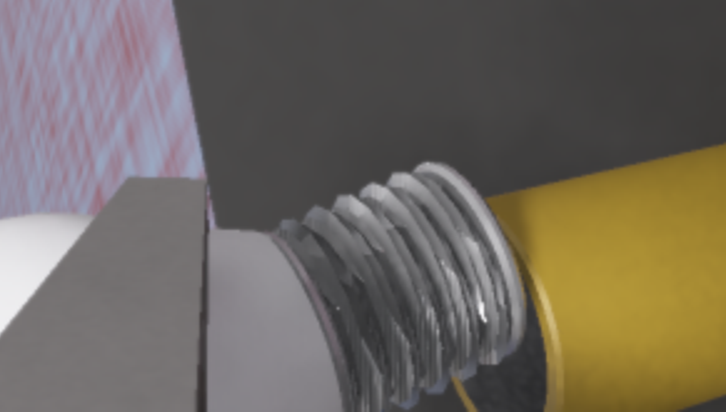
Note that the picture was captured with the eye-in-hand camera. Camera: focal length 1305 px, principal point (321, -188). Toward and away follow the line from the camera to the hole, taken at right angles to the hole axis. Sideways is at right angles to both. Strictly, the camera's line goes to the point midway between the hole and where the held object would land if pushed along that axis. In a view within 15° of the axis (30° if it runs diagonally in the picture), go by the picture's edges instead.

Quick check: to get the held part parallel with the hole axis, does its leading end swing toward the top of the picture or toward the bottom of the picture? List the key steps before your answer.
Leading end at (471, 254)
20 mm back along its center line: (256, 353)
If it were straight, that would be at (249, 309)
The difference has a component of 44.1 px toward the bottom of the picture
At about 13.82 px/mm, that's 44.1 / 13.82 = 3.2 mm
Its back end leans asin(3.2 / 20) = 9° that way, so its leading end points toward the top of the picture
Answer: down
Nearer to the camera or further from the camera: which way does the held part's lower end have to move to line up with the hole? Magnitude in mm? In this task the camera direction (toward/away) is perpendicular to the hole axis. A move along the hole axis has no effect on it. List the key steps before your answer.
Leading end at (471, 254), hole at (488, 328)
Gap along the axis ≈ 2.7 mm
Pushed straight in, it lands at (498, 247)
Its miss has a component of 31.3 px nearer to the camera
Scale that way ≈ 5.58 px/mm
Offset = 31.3 / 5.58 = 5.6 mm
Answer: further, 5.6 mm
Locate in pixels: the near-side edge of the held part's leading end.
(509, 243)
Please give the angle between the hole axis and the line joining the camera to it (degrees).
62°
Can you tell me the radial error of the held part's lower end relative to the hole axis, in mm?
8.2 mm
